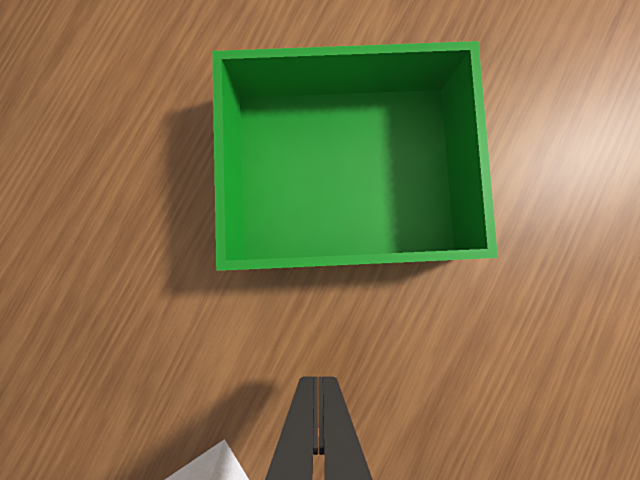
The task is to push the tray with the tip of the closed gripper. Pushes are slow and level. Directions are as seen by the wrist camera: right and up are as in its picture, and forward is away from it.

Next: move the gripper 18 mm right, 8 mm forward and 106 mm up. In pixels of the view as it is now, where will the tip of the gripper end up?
[356, 140]

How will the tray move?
It slides along with almost no turn.

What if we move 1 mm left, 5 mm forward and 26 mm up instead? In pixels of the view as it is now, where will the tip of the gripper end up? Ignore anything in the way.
[316, 316]

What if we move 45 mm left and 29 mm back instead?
[181, 423]
